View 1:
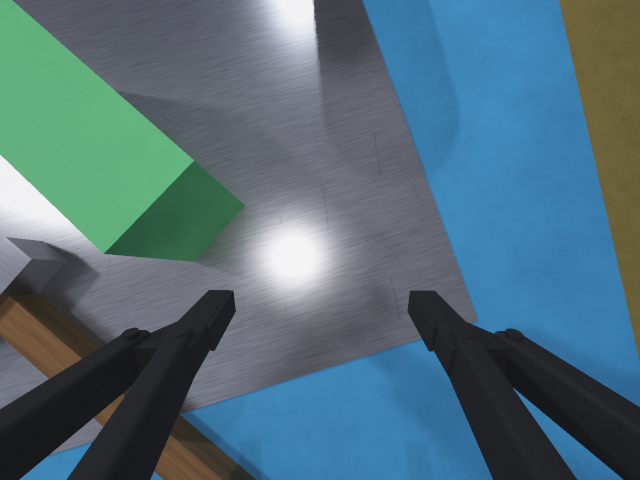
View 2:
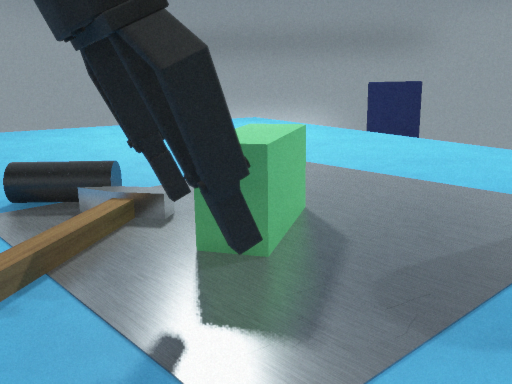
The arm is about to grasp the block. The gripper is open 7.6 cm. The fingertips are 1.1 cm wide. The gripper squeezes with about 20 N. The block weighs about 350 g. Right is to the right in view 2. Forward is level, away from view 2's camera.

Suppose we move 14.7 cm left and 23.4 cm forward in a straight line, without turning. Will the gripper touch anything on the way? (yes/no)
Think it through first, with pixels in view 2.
Path of the gripper's tip: [207, 214] to [72, 146]
Height above the table: 4.6 cm to 4.6 cm
Nothing is in the way.
Answer: no
